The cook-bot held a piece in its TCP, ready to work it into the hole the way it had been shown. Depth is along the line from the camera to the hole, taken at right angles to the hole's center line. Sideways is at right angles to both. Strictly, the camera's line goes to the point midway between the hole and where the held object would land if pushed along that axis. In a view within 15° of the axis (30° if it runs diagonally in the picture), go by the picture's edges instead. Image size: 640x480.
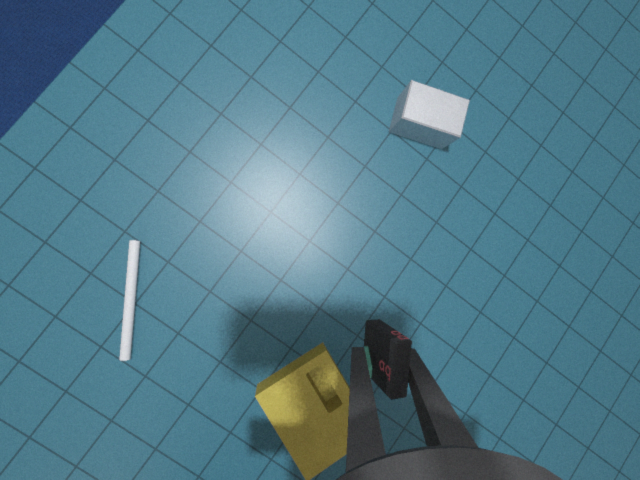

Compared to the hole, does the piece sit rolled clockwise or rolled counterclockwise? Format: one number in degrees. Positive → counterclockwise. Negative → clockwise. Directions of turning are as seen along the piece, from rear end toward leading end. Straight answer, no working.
-33

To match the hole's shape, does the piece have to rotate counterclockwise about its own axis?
yes
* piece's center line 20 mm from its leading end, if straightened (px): (381, 356)

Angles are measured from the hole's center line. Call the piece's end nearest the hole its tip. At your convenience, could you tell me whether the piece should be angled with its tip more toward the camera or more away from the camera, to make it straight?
Away
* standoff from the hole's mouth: 27 mm

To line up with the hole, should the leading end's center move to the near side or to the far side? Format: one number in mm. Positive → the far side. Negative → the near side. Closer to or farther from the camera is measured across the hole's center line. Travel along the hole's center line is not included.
21

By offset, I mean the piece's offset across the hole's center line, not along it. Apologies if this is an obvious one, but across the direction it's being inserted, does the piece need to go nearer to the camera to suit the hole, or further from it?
further
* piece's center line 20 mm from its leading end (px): (390, 360)
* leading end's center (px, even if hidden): (370, 343)
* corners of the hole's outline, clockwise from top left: (305, 374), (319, 364), (343, 404), (328, 413)
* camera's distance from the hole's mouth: 22.3 cm
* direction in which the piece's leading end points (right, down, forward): [-0.35, -0.10, 0.93]
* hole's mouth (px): (324, 389)
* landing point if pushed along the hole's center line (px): (359, 330)
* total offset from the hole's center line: 42 mm
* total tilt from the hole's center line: 15 deg
